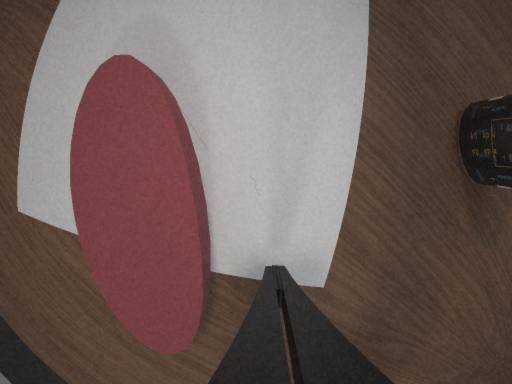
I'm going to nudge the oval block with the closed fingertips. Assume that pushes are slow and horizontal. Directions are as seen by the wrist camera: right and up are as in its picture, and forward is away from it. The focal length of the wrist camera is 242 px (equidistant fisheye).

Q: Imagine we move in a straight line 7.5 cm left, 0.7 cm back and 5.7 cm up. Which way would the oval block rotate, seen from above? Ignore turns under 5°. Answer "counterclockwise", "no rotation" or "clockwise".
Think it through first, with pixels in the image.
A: The push goes from (274, 273) to (140, 172).
In the image, it goes mostly left.
The center of mass is at (137, 215).
The push's line passes above the center of mass.
Pushing left, above the center of mass, turns it counterclockwise.
Answer: counterclockwise

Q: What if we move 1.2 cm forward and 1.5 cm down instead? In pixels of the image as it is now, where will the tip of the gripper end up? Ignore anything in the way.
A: (272, 288)
